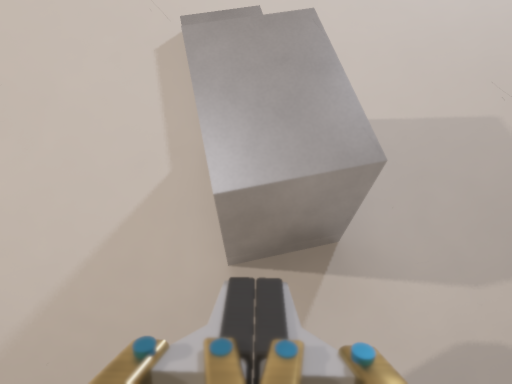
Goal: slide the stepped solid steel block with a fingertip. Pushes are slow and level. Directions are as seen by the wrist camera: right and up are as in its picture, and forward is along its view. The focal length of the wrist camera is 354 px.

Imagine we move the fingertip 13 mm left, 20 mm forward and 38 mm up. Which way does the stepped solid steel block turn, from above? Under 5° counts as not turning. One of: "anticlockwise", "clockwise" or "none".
clockwise

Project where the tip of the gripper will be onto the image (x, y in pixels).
(215, 185)

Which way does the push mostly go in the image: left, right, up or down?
up

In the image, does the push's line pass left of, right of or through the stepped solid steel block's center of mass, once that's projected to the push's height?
Left of it
